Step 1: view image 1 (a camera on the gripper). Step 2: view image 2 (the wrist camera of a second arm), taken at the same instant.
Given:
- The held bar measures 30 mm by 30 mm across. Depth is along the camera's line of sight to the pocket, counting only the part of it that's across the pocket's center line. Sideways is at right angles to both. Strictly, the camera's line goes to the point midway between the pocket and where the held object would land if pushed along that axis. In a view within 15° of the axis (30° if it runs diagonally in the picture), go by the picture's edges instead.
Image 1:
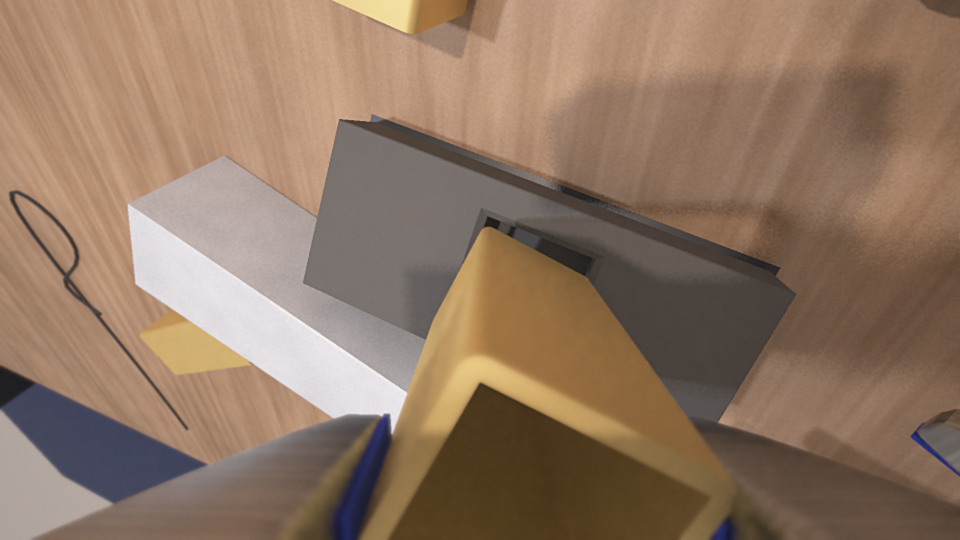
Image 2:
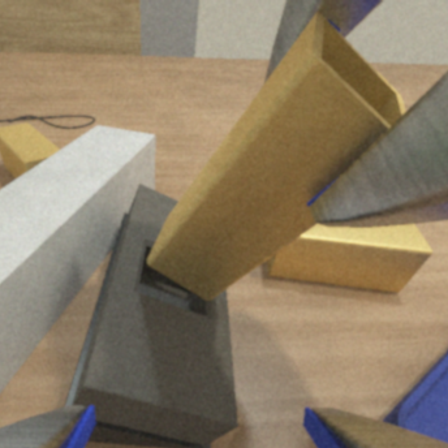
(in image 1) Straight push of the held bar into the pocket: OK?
No. Swing the held bar's tail end 14 deg to the left, pivoting on its leading end. Roll it 8 deg anticlockwise, as seen from its tail end. Then guide it straight in.
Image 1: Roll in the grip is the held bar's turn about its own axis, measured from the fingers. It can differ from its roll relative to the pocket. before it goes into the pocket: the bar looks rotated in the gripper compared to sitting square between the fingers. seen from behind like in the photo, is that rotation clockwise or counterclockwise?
clockwise
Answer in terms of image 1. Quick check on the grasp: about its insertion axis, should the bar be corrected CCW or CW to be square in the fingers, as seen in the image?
CCW
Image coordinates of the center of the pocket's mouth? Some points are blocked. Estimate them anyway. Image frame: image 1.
x=518, y=290
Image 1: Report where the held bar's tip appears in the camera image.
x=509, y=304
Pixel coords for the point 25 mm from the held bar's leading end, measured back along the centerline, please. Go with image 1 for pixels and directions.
x=513, y=344
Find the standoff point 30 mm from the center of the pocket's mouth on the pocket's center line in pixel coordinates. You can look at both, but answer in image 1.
x=491, y=330
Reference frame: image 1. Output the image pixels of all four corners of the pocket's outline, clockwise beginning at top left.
x=485, y=217, x=595, y=260, x=551, y=360, x=451, y=316
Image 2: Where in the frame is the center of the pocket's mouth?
x=176, y=276
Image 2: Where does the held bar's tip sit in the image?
x=189, y=256
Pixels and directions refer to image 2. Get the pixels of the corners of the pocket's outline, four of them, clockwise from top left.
x=147, y=242, x=207, y=266, x=208, y=313, x=139, y=289
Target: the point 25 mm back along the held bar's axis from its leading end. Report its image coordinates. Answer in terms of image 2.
x=226, y=218
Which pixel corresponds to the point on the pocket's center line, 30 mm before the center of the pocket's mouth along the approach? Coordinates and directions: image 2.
x=211, y=221
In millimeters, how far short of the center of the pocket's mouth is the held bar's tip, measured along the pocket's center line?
12.1 mm
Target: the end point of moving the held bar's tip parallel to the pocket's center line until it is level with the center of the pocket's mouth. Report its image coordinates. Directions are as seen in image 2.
x=176, y=276
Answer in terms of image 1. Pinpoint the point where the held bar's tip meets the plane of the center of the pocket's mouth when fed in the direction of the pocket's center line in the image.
x=519, y=290
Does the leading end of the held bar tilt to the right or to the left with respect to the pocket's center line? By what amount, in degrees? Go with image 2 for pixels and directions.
9 deg left
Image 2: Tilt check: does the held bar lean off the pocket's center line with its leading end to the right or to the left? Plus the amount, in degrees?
9 deg left
